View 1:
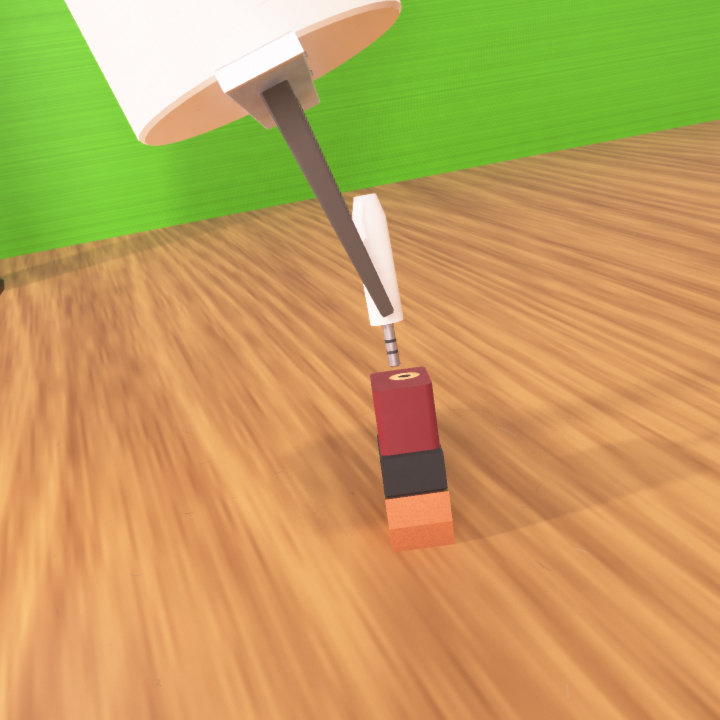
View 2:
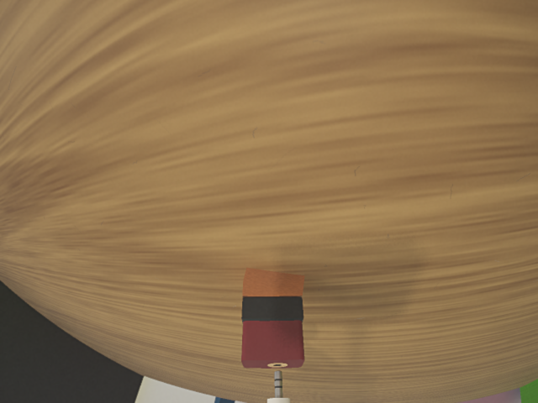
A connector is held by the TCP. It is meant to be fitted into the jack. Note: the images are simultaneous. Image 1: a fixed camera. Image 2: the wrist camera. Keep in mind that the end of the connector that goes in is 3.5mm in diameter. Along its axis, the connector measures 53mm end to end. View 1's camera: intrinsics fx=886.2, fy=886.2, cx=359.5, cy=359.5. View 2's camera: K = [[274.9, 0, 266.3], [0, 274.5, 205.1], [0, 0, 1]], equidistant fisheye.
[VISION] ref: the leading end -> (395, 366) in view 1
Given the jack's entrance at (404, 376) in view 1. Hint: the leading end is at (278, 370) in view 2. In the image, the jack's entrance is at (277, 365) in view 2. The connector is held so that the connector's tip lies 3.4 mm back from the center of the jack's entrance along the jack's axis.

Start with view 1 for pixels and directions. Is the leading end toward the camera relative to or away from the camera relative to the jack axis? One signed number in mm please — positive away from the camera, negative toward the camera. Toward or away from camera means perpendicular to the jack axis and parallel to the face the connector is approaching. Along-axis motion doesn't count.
0.1

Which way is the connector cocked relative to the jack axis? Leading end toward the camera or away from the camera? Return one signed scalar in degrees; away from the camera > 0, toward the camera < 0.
0

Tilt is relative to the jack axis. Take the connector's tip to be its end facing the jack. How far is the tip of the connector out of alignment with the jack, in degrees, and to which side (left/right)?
2 degrees, right
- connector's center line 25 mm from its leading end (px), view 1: (380, 286)
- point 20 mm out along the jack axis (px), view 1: (395, 312)
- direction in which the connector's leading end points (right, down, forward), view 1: [0.18, 0.97, 0.17]
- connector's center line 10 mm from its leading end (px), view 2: (278, 391)
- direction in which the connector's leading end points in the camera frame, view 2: [0.00, -0.66, 0.75]
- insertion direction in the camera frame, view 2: [0.00, -0.69, 0.72]
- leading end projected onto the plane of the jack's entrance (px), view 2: (278, 364)
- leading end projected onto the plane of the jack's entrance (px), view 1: (396, 377)

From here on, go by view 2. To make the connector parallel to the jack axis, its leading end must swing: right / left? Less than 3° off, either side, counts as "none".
none

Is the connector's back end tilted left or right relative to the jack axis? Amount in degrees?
0°
